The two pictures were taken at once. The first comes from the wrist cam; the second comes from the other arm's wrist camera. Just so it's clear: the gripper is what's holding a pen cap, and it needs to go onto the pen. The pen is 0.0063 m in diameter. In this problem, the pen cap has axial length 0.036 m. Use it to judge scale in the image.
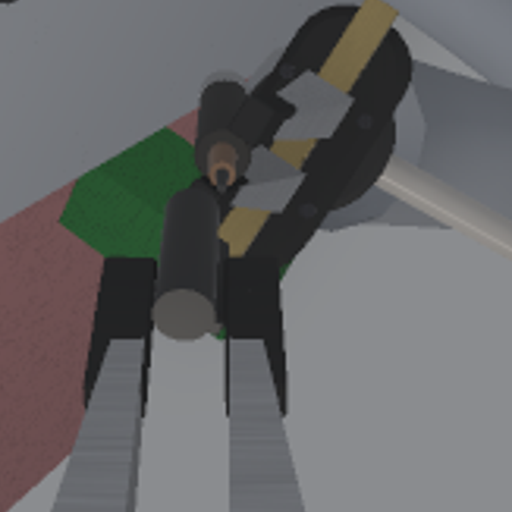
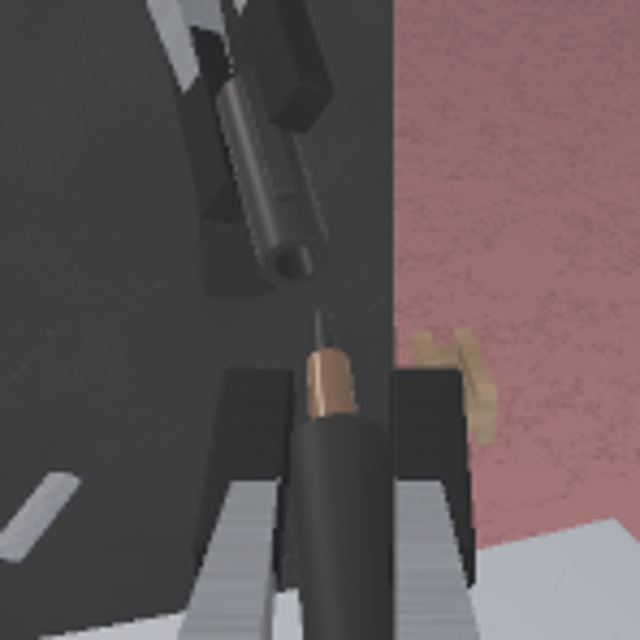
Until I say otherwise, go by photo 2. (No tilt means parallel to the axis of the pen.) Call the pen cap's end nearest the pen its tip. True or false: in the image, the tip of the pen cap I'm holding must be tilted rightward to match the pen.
False

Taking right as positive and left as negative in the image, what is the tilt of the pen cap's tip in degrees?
8°

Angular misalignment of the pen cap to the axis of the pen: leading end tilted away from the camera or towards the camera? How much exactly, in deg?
5° away

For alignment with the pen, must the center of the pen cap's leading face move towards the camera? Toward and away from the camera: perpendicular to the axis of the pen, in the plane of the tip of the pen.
Yes

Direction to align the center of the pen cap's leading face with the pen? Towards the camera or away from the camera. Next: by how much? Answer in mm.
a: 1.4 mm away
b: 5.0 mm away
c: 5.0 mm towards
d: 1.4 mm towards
c

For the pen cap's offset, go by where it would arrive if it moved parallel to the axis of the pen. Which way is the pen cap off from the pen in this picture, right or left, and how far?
Left, 2.8 mm
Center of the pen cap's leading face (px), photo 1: (192, 211)
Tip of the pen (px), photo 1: (221, 188)
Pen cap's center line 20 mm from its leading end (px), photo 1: (187, 265)
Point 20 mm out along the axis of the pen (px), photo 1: (220, 222)
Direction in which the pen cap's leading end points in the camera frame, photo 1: [0.02, -0.39, 0.92]
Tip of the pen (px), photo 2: (322, 313)
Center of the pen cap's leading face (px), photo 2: (296, 262)
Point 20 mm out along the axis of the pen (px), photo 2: (310, 214)
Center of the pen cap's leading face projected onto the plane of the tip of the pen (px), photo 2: (304, 339)
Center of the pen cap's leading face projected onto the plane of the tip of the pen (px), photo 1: (194, 186)

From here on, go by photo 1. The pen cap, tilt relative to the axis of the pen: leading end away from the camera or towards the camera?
Towards

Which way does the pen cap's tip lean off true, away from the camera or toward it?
Toward

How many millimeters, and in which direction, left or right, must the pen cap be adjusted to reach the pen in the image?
5.7 mm, right

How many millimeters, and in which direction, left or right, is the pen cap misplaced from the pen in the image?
5.7 mm, left
